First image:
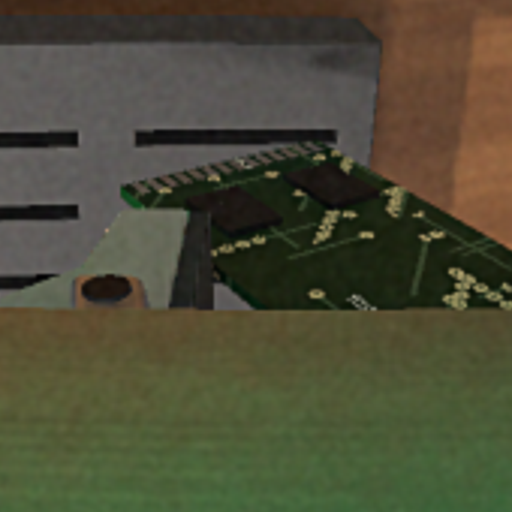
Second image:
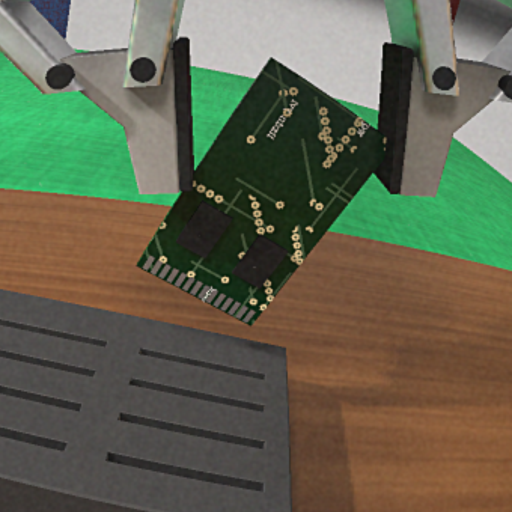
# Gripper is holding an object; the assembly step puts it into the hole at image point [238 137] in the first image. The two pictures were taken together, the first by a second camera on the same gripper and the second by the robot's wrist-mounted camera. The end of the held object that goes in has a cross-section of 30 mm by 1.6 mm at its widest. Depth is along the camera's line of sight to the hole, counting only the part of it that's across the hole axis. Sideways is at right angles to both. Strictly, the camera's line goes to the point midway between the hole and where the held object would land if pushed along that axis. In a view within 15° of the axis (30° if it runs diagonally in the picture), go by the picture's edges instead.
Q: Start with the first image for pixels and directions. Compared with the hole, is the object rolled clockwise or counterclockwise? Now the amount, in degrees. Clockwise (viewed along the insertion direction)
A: 4 deg counterclockwise

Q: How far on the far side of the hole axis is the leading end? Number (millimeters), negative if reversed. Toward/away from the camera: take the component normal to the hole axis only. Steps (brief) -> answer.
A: The first image: leading end at (221, 166), hole at (238, 137)
The second image: leading end at (195, 295), hole at (203, 363)
Let g be the gap along the axis, d the offset away from the first image's camera, and s the offset to the right in the first image
s ≈ -3.8 mm
In the first image it looks 2.6 mm out along the axis: 0.38 g + 0.92 d + 0.03 s = 2.6
In the second image it looks 14.5 mm out along the axis: 0.8 g - 0.53 d + 0.28 s = 14.5
Solving: g = 16.8 mm, d = -4.0 mm
Final answer: -4.0

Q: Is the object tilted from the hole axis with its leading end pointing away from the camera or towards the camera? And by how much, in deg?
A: 8 deg towards

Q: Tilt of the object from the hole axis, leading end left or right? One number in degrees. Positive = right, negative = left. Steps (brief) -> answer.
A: Leading end at (221, 166)
30 mm back along its center line: (352, 254)
If it were straight, that would be at (263, 268)
The difference has a component of 87.2 px right
At about 9.02 px/mm, that's 87.2 / 9.02 = 9.7 mm
Its tail end leans asin(9.7 / 30) = 19° that way, so its leading end points left
Final answer: -19
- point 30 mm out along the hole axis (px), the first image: (278, 220)
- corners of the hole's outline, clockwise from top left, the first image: (135, 130), (339, 129), (337, 143), (135, 145)
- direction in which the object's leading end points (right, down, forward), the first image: [-0.54, -0.36, 0.76]
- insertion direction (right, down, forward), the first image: [-0.22, -0.40, 0.89]
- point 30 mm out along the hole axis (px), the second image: (229, 252)
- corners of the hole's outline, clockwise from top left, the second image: (141, 348), (265, 373), (265, 379), (139, 353)
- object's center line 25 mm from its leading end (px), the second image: (257, 207)
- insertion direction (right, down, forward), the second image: [-0.19, 0.78, 0.60]
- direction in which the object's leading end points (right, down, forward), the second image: [-0.52, 0.67, 0.53]
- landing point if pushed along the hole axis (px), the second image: (183, 354)
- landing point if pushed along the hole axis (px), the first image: (204, 124)
